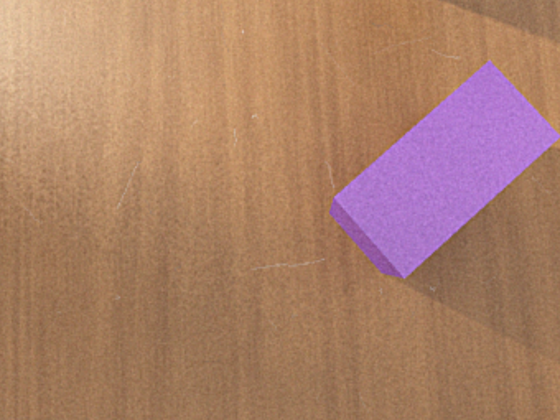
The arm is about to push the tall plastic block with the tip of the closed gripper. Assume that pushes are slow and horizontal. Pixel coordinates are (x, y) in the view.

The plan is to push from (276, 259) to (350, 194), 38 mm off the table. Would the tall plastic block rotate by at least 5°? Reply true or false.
true
